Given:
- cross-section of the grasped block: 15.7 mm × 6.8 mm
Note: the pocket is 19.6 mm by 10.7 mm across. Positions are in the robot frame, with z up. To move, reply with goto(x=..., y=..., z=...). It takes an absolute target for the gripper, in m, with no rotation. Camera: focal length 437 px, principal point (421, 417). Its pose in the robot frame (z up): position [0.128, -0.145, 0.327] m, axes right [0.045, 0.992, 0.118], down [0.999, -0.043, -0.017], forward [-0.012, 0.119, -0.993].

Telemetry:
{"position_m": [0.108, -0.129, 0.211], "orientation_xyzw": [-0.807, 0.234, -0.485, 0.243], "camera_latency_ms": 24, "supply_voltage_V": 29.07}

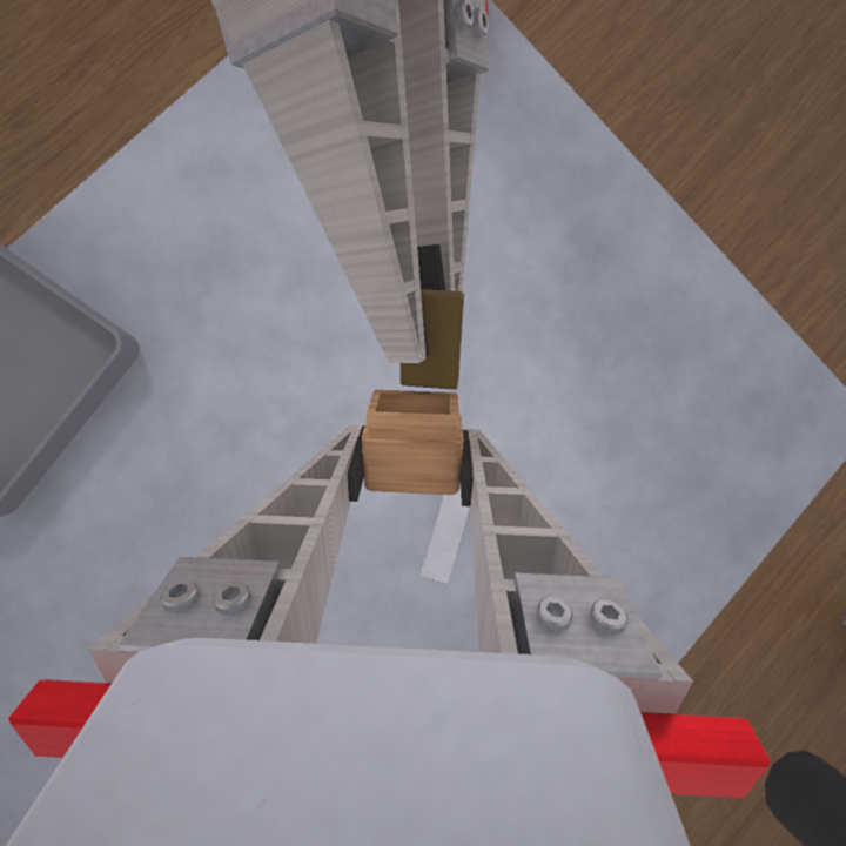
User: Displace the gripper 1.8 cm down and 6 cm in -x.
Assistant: goto(x=0.048, y=-0.129, z=0.193)
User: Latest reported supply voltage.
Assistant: 29.07 V
